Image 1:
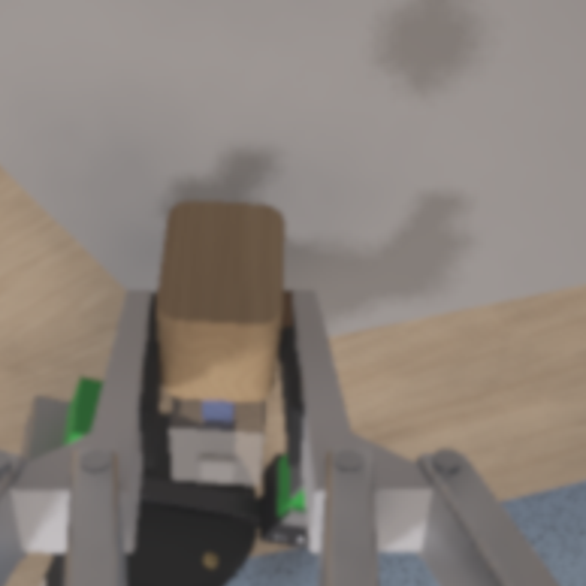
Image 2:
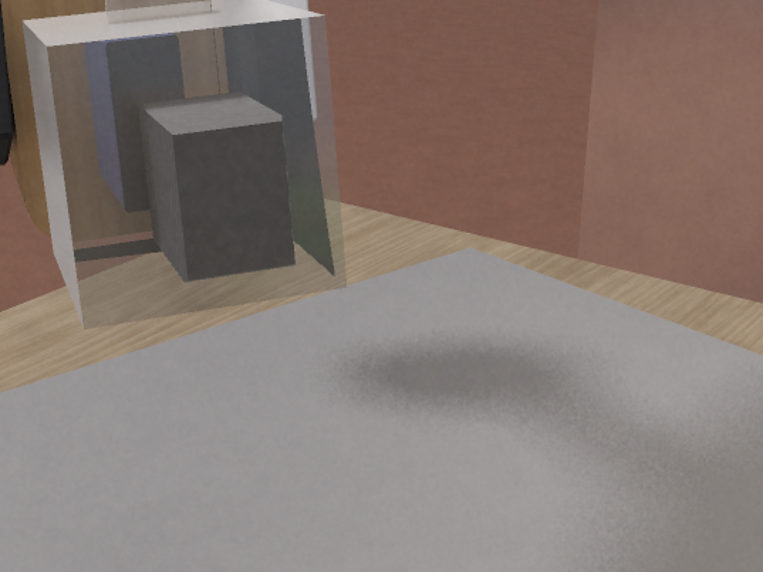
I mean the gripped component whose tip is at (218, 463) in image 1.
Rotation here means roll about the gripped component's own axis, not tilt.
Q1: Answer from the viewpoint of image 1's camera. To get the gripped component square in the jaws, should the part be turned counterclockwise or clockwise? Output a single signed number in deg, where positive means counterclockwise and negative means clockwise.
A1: 4
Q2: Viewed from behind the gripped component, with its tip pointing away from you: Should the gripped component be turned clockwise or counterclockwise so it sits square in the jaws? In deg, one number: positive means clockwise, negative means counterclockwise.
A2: -4
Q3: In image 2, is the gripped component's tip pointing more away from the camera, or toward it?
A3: toward
